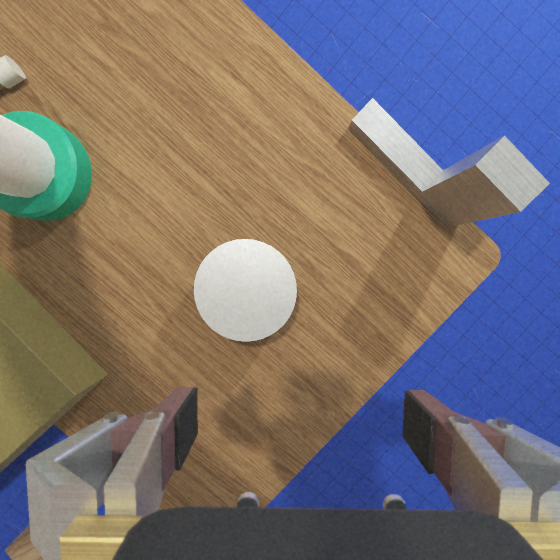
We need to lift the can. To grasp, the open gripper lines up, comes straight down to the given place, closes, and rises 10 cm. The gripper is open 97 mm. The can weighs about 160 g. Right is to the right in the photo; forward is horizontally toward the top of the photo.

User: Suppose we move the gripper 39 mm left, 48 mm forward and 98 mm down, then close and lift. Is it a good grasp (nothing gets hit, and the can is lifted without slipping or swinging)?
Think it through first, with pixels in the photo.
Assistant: Open fingertips: [189, 288] and [303, 290]
Their height above the table: 27 mm
Way in: clear.
The fingers overlap it by 8 mm from their tips.
Width at the pads: 84 mm
Once gripped, the pads press on it head-on.
Weight: about 160 g
Center of mass: [248, 288], 1 mm horizontally from the middle of where it's gripped
The pads can hold that.
Answer: Yes
